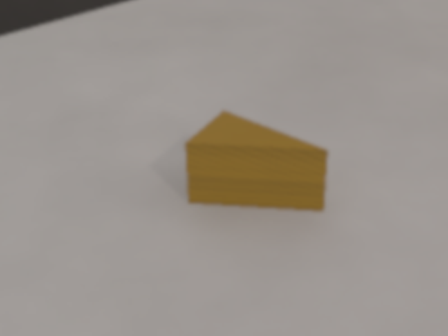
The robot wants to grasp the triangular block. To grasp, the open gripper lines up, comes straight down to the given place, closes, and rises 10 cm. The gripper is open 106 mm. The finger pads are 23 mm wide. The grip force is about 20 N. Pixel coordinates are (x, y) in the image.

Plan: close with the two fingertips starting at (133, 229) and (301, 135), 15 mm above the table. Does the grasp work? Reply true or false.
true
